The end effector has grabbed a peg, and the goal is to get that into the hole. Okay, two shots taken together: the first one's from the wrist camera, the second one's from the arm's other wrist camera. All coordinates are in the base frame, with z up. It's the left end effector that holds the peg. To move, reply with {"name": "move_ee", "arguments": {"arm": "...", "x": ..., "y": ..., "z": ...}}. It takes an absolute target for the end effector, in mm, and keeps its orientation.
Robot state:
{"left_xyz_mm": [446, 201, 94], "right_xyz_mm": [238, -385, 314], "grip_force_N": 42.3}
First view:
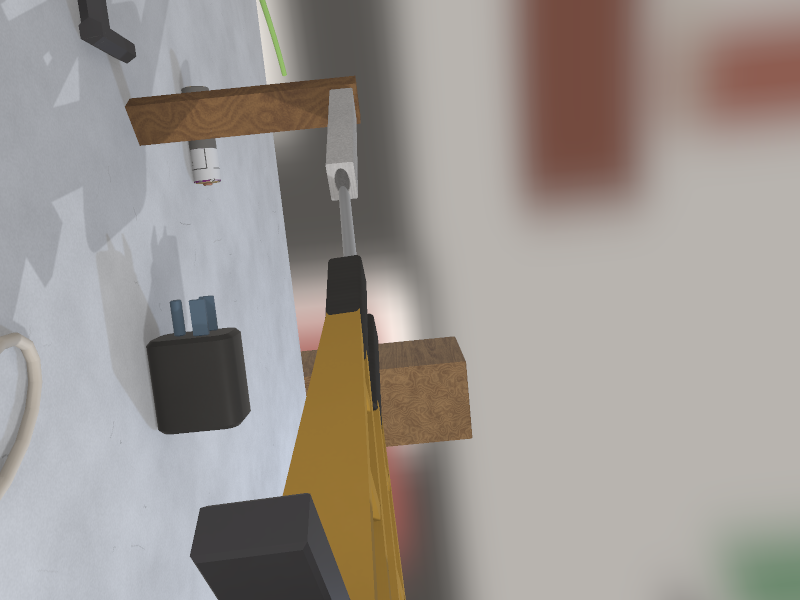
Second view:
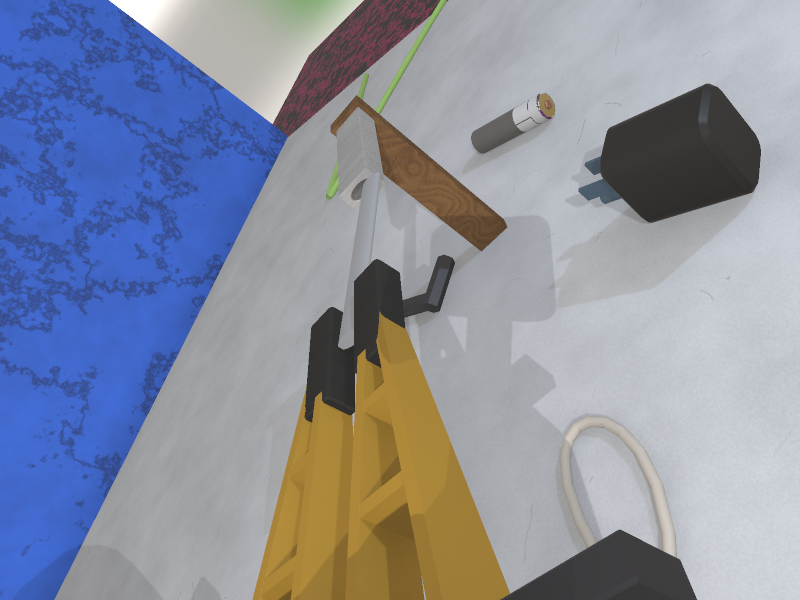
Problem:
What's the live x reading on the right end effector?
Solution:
238 mm

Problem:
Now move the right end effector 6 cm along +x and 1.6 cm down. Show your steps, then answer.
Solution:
Now at [238, -385, 314]
Move by [60, 0, -16]
x: 238 + 60 = 298
y: -385 + 0 = -385
z: 314 - 16 = 298
=> {"name": "move_ee", "arguments": {"arm": "right", "x": 298, "y": -385, "z": 298}}
